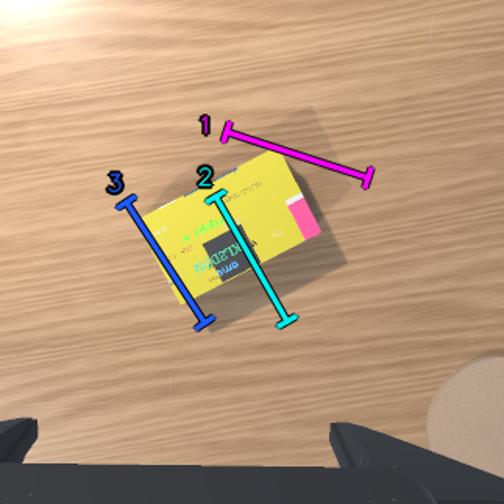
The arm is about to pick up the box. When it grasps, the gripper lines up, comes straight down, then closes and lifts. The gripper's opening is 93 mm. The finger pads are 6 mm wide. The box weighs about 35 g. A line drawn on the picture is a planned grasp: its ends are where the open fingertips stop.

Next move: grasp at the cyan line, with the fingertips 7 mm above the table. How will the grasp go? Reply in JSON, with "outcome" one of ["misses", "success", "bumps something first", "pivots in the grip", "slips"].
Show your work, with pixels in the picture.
Open fingertips: (215, 196) and (287, 321)
Way in: a finger hits the box at (210, 198).
Answer: {"outcome": "bumps something first"}
